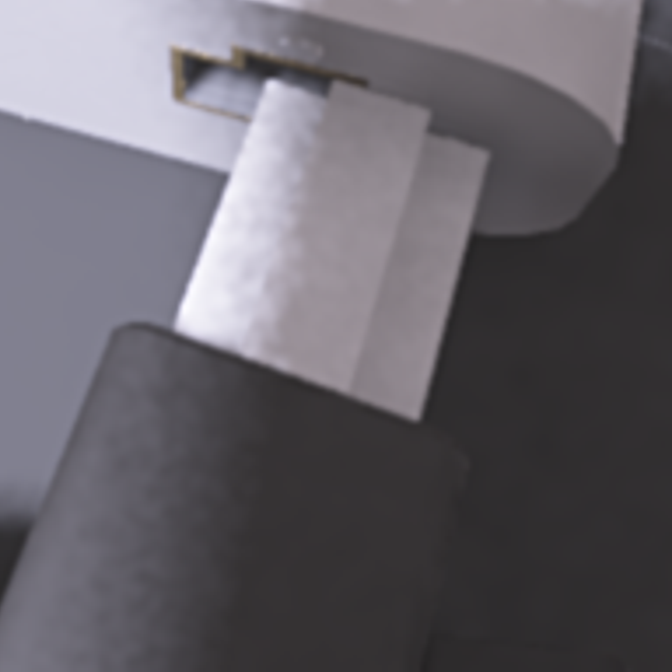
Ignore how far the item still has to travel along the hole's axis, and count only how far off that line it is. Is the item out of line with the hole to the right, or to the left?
right
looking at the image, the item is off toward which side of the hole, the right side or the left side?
the right side
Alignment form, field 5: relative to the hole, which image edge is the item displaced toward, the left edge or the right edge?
Right edge
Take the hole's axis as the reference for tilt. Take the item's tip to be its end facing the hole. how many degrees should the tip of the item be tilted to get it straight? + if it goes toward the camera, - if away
+8°
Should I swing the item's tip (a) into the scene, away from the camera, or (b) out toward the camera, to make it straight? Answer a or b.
b
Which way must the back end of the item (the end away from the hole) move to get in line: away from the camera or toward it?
Away from the camera
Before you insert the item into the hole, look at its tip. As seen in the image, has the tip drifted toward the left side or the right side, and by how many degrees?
The right side, 4 degrees
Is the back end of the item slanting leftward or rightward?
It slants leftward.
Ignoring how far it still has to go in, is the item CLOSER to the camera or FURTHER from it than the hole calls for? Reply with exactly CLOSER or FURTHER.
CLOSER
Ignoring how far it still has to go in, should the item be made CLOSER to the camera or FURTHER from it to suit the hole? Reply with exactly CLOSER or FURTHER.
FURTHER
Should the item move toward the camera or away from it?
away
